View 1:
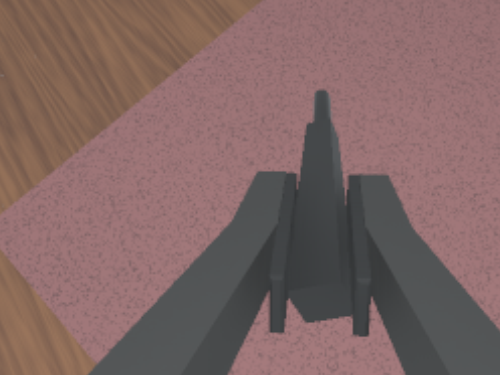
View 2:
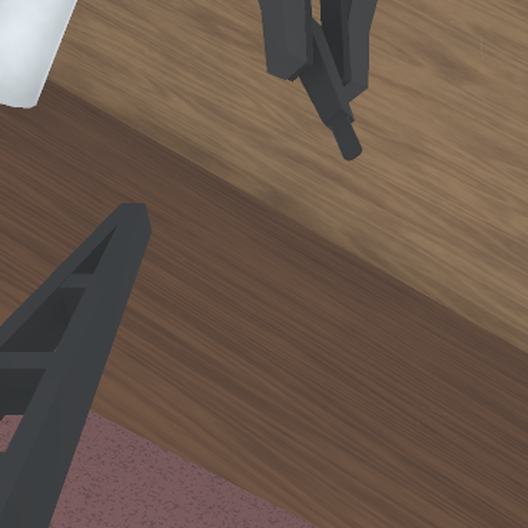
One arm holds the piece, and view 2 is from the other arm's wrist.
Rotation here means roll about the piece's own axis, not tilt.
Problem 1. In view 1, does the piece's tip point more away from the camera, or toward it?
away
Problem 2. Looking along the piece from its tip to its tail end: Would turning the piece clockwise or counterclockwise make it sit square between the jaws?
counterclockwise
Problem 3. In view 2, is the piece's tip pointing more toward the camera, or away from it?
toward
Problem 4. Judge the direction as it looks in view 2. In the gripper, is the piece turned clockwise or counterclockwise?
clockwise
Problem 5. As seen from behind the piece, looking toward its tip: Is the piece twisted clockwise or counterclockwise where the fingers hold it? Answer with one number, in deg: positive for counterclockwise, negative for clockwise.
19.4
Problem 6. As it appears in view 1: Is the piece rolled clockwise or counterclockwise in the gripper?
counterclockwise
